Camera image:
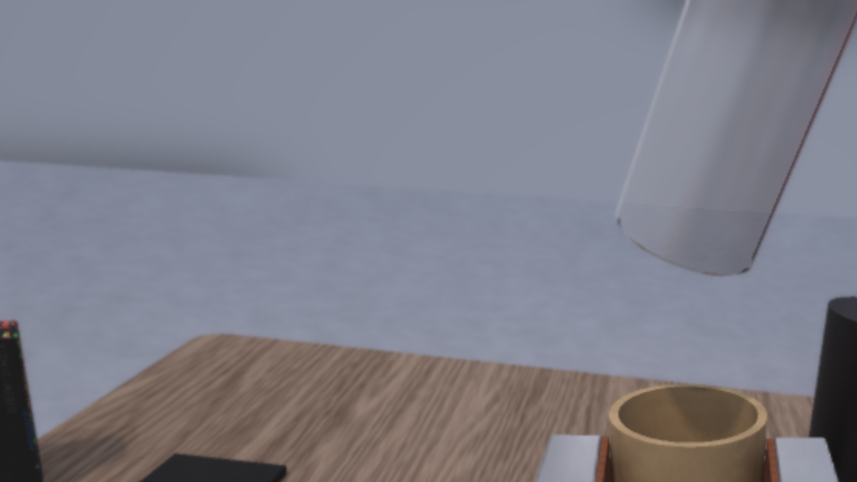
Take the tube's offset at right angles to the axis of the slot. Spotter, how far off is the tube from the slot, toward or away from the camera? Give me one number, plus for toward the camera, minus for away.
-1.9 mm

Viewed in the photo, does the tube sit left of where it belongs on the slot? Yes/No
Yes

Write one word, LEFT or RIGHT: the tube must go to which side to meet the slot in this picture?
RIGHT

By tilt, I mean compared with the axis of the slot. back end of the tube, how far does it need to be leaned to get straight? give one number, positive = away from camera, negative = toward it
+8.6°

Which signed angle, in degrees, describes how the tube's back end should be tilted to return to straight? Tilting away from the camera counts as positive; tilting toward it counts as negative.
+8.6°

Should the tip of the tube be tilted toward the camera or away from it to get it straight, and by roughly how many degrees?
Toward the camera, 8.6°

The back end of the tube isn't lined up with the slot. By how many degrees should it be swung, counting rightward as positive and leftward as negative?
-19.4°

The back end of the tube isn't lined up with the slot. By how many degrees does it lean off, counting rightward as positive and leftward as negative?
+19.4°
